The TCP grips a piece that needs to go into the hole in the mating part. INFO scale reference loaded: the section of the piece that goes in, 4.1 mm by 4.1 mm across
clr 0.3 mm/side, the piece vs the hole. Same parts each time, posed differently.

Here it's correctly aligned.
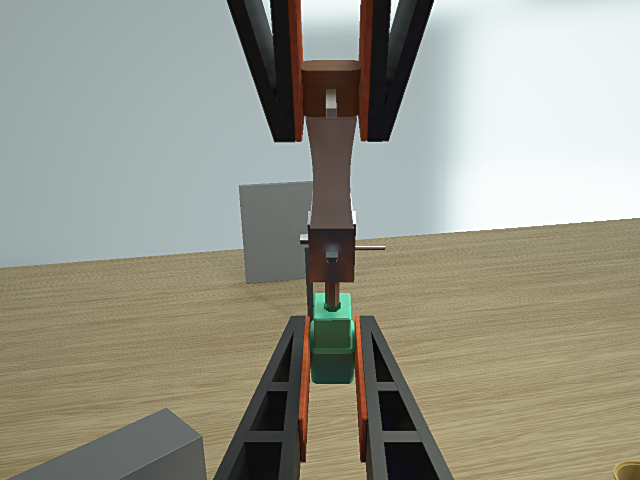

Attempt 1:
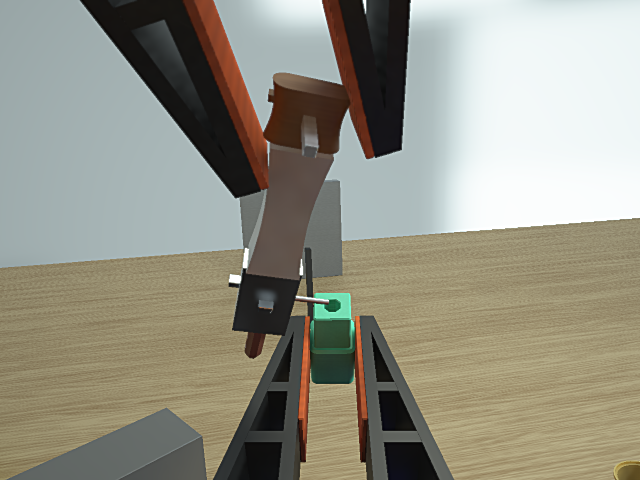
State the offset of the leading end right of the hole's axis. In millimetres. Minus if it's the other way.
-22
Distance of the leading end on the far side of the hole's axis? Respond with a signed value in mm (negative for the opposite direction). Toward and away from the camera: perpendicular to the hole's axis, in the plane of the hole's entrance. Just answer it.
-21
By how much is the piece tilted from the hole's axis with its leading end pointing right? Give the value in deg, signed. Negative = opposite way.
-14

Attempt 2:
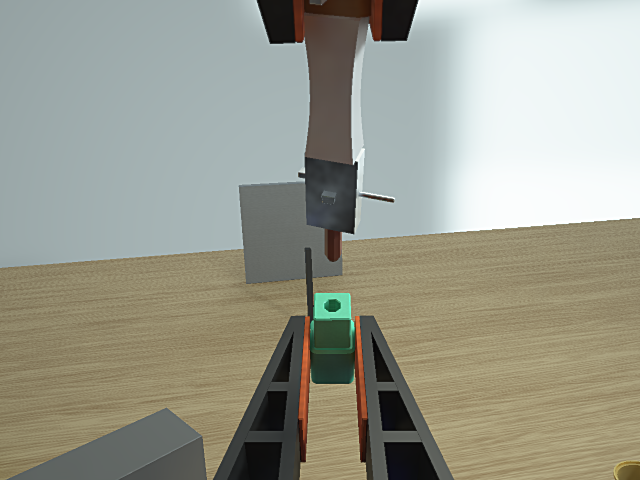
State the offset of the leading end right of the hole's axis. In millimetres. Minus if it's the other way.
0
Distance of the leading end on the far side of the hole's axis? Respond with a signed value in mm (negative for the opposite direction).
-4
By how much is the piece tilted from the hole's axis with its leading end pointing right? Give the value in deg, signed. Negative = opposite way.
-1

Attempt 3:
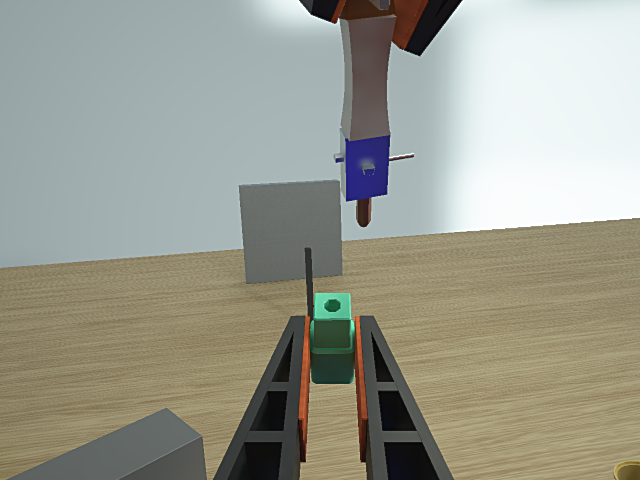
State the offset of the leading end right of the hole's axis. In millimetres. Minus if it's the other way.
9
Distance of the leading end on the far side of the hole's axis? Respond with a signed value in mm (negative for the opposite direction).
19
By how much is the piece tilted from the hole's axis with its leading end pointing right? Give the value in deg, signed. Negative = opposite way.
2

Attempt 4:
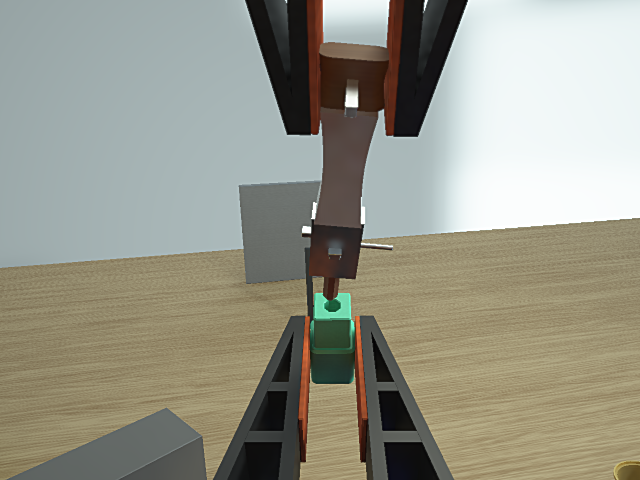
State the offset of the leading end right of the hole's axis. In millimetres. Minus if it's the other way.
-1
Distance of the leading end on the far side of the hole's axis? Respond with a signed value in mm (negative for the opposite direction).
-4
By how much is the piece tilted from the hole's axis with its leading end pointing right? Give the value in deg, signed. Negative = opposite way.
-4

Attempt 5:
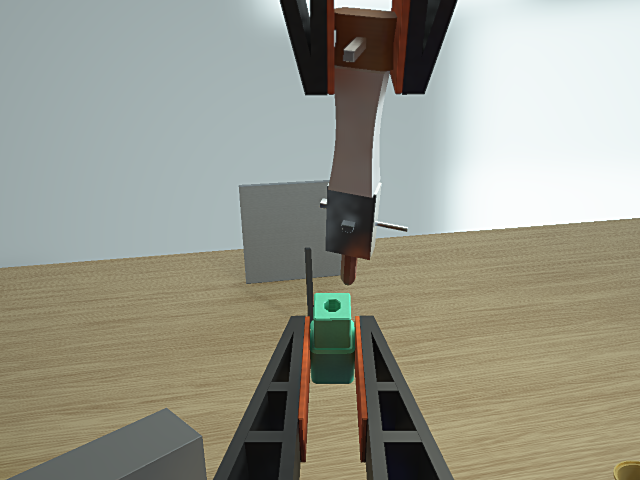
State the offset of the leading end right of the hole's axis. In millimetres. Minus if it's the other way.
4
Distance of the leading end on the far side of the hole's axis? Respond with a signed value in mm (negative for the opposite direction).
0
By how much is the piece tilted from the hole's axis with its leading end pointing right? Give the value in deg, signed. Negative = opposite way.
-2

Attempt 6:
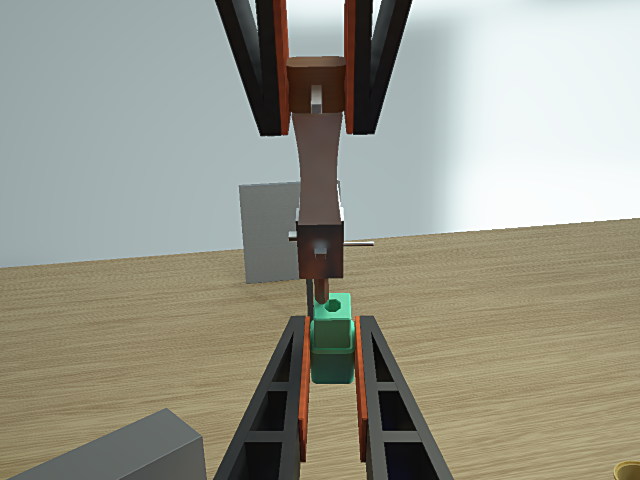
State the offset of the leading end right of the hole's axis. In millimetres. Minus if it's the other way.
-3
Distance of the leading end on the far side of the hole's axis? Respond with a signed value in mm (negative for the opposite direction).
1
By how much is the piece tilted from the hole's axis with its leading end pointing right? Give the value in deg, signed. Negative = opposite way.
0

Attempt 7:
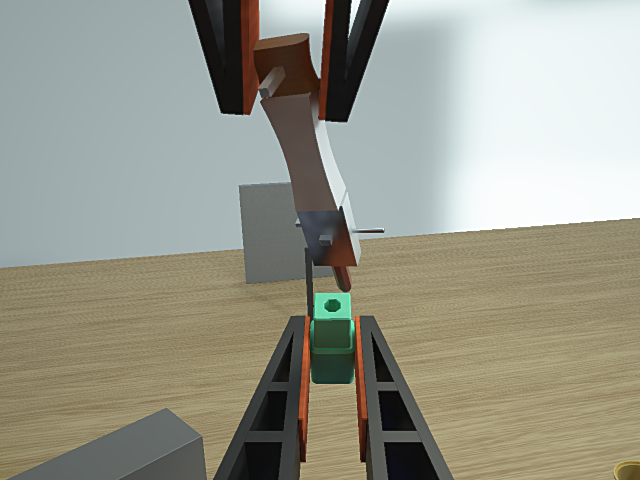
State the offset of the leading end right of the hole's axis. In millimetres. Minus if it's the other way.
4
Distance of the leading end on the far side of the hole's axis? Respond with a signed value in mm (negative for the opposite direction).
0
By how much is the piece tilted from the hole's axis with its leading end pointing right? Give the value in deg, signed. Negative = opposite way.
12
